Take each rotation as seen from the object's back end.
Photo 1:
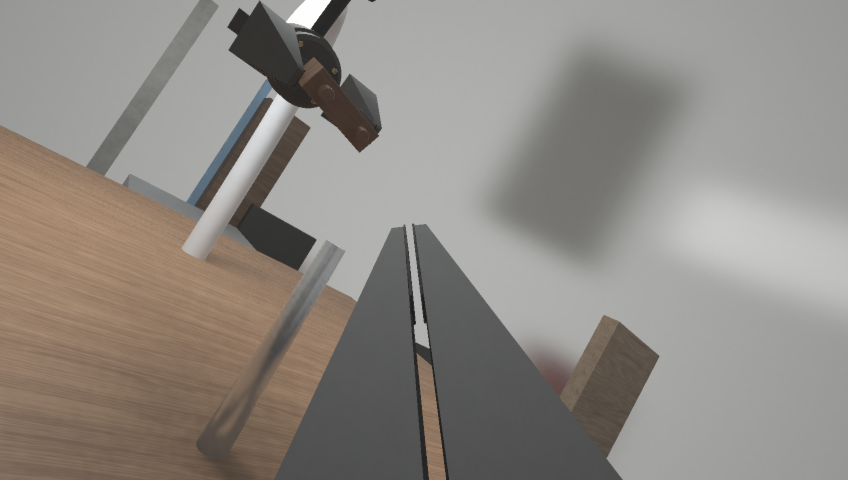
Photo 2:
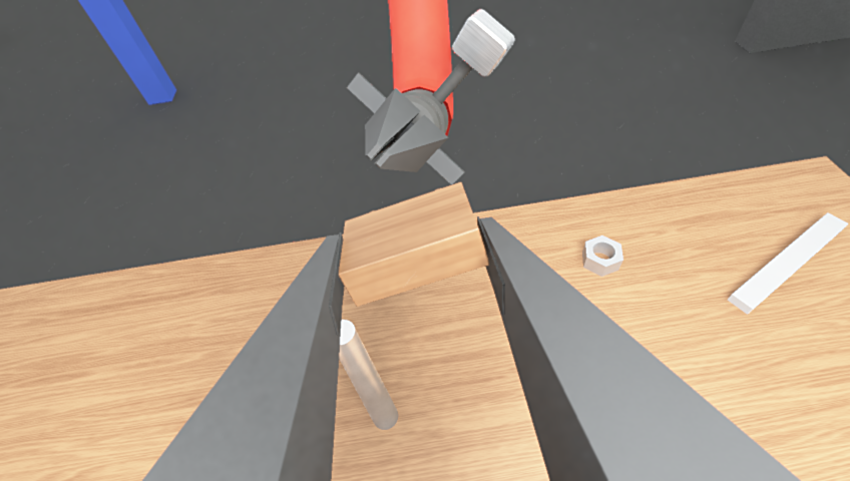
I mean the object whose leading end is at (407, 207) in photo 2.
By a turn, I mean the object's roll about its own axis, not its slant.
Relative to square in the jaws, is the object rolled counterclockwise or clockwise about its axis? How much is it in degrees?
14° counterclockwise
